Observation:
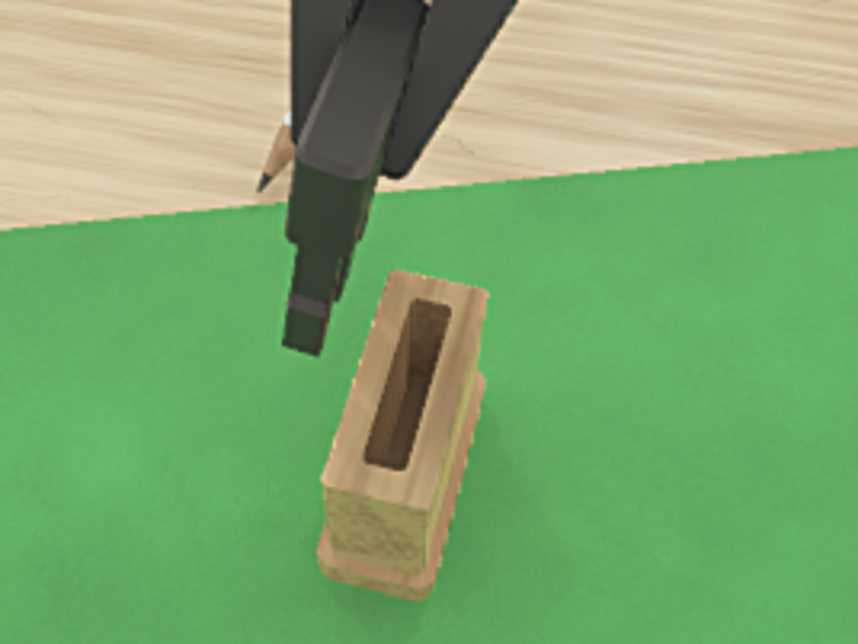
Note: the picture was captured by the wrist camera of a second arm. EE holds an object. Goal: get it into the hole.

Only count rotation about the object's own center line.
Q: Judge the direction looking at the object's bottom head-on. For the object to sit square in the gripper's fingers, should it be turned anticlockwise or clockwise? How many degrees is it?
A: 0 degrees
